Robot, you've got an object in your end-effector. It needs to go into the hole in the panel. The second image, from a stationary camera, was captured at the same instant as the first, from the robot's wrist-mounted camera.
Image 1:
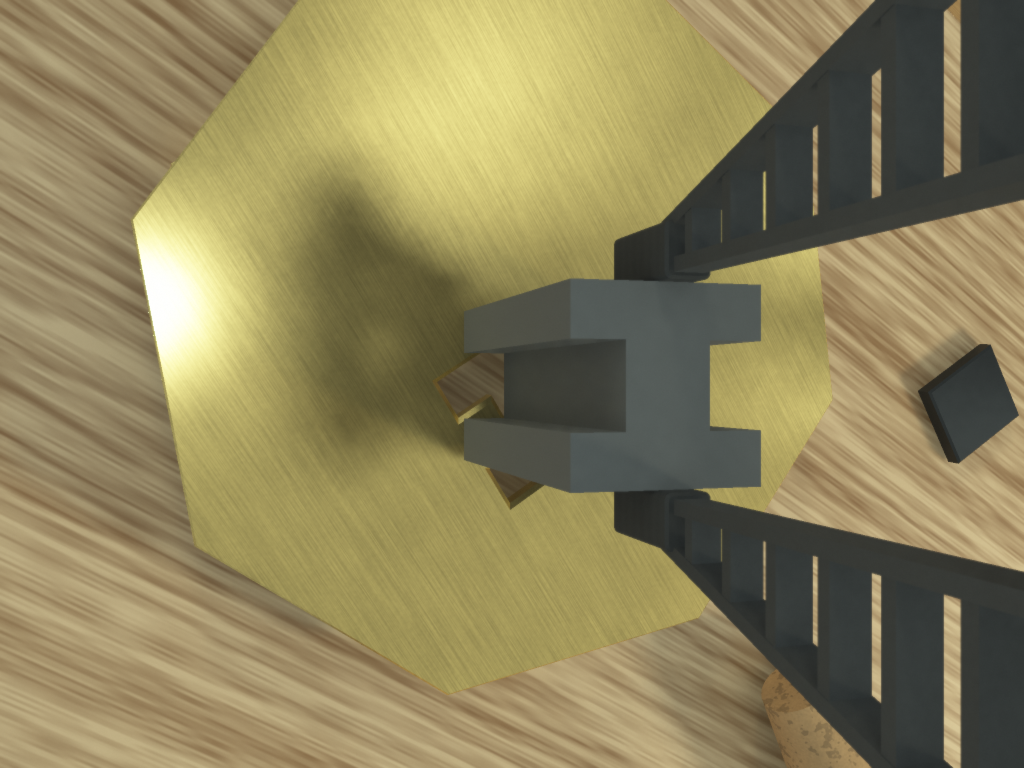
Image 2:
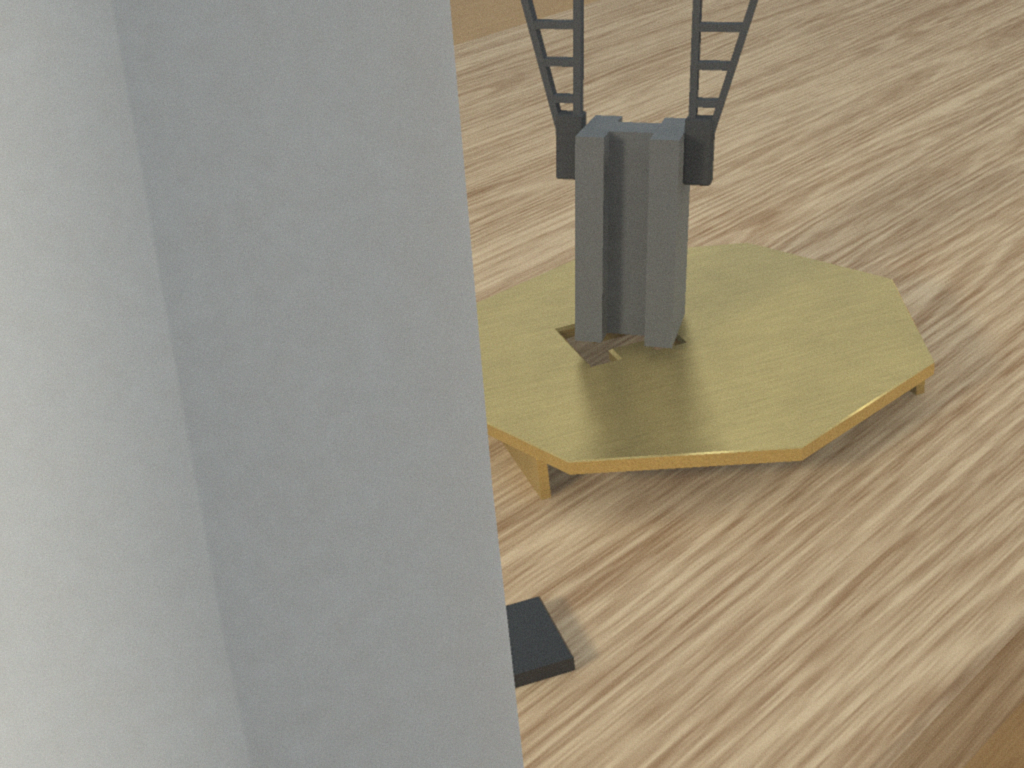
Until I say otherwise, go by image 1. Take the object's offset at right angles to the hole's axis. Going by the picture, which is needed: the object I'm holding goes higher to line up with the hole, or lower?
lower
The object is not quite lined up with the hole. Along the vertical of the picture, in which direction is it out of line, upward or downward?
Upward
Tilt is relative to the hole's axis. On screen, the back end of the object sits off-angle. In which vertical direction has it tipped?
Up
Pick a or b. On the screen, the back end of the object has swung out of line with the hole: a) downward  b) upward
b
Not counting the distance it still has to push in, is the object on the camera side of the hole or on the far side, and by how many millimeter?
On the camera side, 2 mm.
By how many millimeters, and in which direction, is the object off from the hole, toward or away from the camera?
2 mm toward the camera
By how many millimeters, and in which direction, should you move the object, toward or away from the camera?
2 mm away from the camera
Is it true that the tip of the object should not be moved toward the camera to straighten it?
No
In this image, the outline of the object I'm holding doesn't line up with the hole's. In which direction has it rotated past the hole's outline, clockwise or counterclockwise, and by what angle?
Clockwise, 33°.
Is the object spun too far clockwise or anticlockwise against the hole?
clockwise
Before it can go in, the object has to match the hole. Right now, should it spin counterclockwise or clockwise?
counterclockwise
